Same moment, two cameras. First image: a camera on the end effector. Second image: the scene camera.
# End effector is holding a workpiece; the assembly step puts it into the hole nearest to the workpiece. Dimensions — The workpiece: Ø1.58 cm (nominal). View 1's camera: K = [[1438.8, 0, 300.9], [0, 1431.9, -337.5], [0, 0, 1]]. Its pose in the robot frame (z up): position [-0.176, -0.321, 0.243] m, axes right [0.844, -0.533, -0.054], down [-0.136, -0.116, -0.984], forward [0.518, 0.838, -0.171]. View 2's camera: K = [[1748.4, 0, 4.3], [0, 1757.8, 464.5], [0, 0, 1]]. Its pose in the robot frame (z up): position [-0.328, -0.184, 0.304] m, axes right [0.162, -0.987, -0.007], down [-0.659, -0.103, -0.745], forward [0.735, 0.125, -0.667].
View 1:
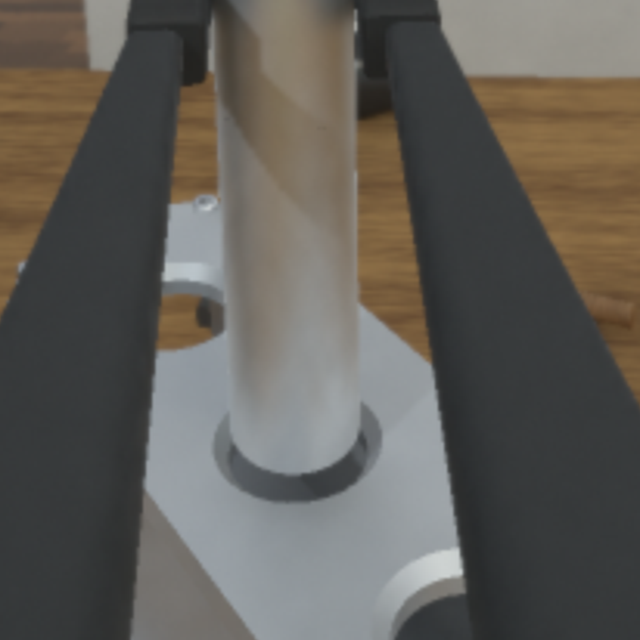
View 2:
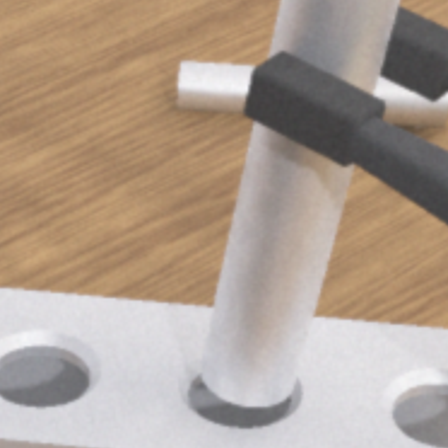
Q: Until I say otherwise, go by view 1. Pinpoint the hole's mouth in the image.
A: (297, 439)

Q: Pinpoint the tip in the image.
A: (294, 421)

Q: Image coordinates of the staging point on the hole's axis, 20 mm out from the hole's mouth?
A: (288, 291)

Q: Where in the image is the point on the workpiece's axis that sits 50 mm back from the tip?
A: (284, 55)

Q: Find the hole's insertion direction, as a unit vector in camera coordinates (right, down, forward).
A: [0.05, 0.98, 0.17]

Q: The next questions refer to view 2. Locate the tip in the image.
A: (247, 374)

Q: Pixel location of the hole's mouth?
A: (240, 387)

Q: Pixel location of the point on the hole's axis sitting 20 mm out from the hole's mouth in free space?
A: (250, 290)

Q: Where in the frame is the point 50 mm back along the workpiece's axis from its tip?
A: (311, 116)

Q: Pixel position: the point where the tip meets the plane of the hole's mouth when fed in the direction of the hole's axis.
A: (245, 391)

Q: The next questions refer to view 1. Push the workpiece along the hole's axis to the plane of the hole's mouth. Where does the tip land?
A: (296, 446)

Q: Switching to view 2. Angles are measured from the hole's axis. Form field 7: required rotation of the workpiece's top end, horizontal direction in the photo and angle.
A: Left, 6°

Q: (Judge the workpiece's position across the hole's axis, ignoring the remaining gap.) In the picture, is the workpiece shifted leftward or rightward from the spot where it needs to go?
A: It's shifted rightward.

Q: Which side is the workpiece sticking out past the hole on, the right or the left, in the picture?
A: right

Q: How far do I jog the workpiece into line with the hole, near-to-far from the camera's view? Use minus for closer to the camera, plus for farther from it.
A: +0.7 mm

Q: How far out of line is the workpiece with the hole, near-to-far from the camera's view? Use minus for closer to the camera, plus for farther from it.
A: -0.7 mm

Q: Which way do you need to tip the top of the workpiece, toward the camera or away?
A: away

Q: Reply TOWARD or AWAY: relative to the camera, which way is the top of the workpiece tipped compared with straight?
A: TOWARD
